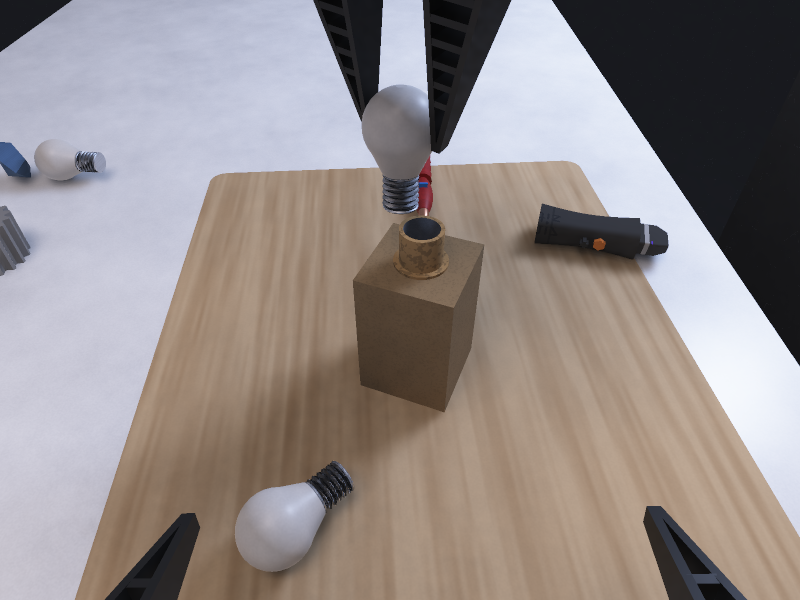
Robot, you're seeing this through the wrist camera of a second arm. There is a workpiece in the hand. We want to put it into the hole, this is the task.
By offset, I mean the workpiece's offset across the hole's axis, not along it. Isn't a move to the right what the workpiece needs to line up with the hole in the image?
Yes
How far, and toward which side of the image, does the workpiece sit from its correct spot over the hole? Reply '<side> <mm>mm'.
left 7.2mm
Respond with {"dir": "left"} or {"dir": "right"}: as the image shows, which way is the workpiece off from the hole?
{"dir": "left"}
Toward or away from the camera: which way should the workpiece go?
Toward the camera
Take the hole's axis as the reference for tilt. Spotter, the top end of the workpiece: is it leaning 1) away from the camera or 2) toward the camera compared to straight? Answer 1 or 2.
1
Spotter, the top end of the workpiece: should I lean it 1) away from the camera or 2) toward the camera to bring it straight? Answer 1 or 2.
2
